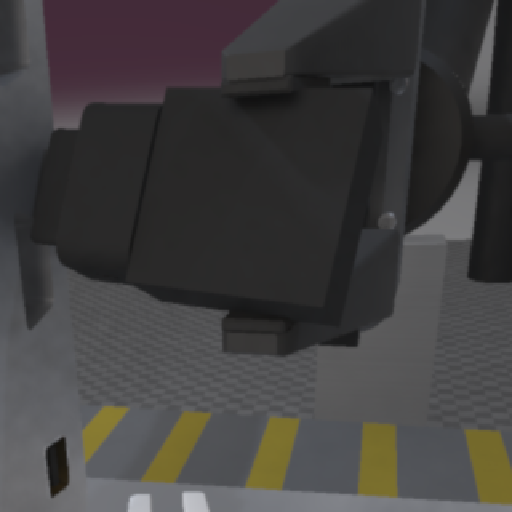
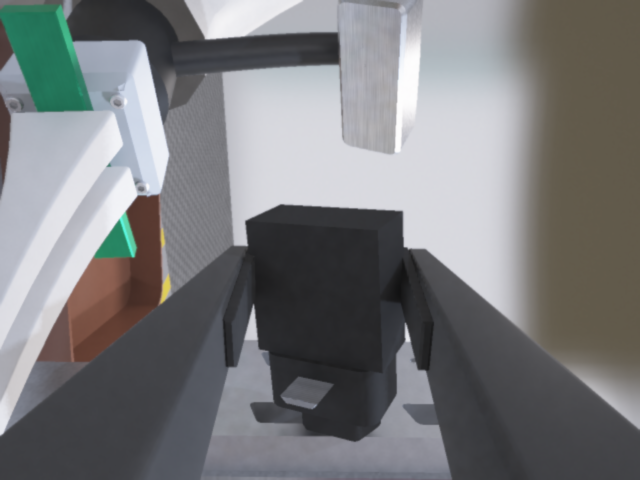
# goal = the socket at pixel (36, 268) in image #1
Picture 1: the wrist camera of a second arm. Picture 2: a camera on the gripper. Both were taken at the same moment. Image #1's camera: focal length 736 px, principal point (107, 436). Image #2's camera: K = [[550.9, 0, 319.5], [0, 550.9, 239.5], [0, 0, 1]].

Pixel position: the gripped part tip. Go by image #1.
(52, 192)

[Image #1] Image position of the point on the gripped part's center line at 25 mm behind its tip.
(183, 202)

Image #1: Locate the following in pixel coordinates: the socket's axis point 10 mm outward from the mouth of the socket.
(83, 271)

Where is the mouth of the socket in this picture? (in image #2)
(288, 412)

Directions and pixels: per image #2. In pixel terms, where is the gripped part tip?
(337, 425)

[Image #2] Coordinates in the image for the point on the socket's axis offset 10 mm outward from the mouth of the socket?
(288, 376)

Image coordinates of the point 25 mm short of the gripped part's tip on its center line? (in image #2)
(331, 331)

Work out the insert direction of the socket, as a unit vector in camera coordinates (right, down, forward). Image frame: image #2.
[-0.01, 0.96, 0.27]

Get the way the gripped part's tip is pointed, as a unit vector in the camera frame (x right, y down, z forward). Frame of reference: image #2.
[0.06, 0.95, 0.29]

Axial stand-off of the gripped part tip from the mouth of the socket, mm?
0.7 mm

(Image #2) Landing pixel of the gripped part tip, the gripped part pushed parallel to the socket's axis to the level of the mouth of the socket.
(337, 428)

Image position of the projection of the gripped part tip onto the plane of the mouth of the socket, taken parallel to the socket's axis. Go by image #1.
(49, 192)

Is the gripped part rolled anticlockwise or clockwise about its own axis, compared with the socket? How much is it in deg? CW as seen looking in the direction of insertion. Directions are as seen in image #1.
26° clockwise

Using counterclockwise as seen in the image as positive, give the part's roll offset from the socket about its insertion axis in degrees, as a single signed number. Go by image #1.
-26

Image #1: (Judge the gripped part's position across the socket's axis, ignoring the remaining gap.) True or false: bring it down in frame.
True

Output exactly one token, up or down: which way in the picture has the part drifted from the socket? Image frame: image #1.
up

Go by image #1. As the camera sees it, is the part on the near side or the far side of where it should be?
the far side

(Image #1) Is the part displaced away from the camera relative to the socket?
Yes

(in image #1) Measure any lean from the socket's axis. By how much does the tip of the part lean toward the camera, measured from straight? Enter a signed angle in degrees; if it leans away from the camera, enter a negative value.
2°

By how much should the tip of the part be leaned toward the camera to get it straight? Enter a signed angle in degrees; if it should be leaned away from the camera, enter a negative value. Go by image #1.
-2°

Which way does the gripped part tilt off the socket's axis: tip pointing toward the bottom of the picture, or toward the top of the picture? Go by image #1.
up

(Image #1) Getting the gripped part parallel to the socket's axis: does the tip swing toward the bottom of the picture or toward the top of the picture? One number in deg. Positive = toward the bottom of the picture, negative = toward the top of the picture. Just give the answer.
4

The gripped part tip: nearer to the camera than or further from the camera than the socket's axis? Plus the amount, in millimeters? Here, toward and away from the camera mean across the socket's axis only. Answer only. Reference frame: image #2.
6.5 mm nearer

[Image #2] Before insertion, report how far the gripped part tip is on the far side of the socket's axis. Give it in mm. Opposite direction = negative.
-6.5
